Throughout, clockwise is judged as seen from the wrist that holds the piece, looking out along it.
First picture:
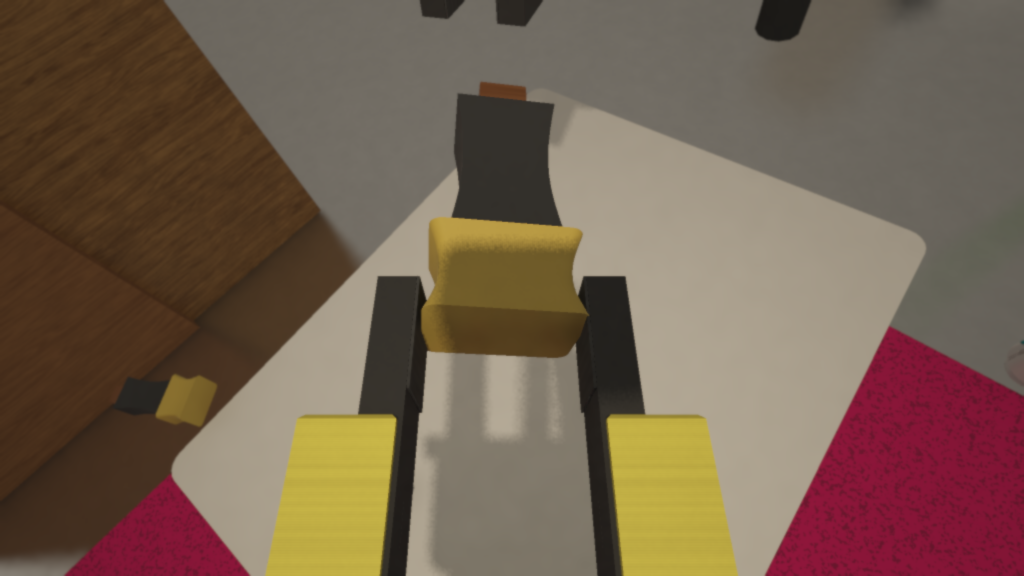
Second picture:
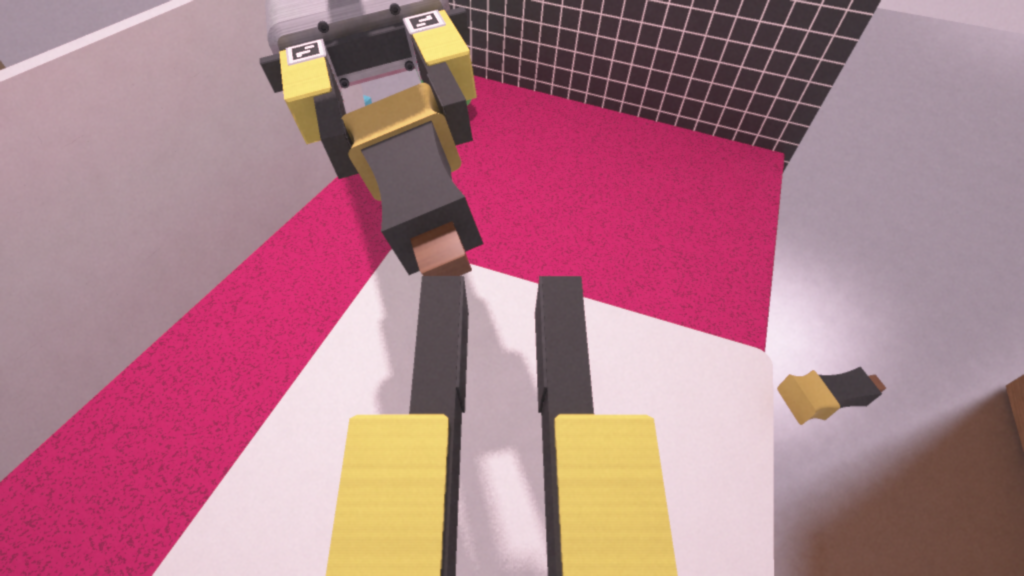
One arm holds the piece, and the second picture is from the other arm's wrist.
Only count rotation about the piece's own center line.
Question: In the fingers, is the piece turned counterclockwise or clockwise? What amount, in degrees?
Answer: 8 degrees clockwise
